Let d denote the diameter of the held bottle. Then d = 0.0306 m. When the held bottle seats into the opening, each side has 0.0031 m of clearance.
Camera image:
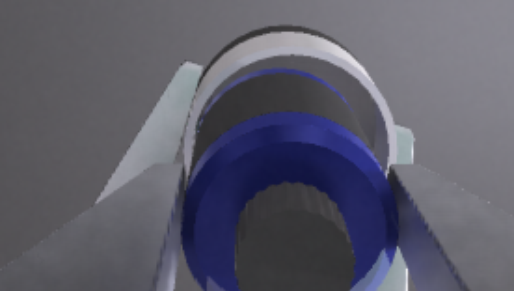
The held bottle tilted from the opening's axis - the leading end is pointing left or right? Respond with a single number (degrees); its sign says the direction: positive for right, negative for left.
0.0
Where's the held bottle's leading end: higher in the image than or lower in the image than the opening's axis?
higher
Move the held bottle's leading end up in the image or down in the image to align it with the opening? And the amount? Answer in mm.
down, 1.0 mm
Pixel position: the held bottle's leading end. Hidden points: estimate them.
(278, 147)
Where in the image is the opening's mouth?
(290, 152)
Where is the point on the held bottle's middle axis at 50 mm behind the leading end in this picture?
(291, 238)
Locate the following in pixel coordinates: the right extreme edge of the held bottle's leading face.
(349, 147)
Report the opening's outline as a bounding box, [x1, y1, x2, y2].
[192, 54, 388, 245]
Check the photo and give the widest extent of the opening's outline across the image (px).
197 px
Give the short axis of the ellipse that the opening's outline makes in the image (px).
189 px
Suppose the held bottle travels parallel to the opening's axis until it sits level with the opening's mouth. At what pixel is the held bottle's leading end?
(278, 147)
